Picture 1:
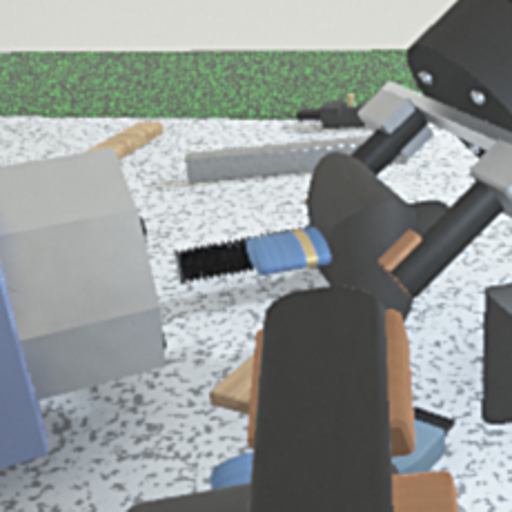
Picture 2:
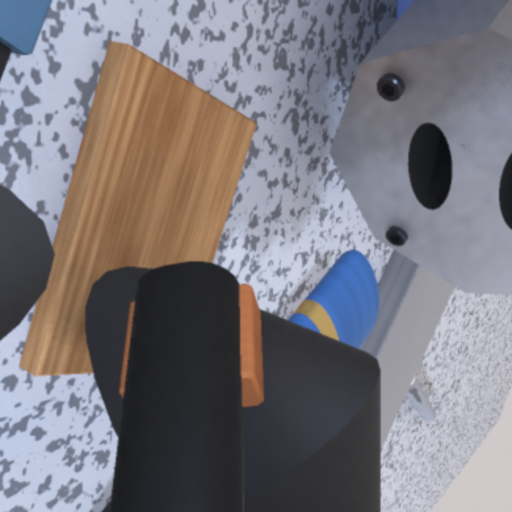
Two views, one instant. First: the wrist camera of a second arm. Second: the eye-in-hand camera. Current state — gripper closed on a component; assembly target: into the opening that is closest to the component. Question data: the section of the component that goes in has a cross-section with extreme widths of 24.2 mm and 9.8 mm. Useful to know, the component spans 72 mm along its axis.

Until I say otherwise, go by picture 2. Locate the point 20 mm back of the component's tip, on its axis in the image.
(305,362)

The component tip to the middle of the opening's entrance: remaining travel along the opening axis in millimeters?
39 mm

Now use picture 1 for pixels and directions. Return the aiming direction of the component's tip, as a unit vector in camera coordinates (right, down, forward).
[-0.94, 0.19, -0.28]

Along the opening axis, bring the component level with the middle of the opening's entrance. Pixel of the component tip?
(139,283)

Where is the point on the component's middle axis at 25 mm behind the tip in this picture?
(324,244)

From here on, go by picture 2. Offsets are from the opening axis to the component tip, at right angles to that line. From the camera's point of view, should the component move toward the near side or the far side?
Toward the far side.

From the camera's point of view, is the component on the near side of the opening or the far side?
The near side.

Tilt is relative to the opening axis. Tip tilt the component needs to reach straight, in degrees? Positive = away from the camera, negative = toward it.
-5°

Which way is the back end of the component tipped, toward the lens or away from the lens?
Toward the lens

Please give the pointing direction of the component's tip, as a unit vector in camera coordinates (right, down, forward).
[0.58, -0.65, 0.49]

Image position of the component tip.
(357,293)

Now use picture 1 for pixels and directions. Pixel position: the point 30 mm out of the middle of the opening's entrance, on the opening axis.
(230,269)

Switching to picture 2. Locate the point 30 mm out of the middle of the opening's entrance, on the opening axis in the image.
(366,259)

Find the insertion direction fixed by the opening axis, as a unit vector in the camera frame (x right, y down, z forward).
[0.56, -0.72, 0.41]

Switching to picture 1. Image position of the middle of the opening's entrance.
(141,290)

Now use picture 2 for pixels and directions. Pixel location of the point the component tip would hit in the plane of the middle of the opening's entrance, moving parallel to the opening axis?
(440,171)

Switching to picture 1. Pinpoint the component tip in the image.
(253,257)

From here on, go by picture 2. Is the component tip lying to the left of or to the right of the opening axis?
right

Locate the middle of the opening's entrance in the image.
(429,168)
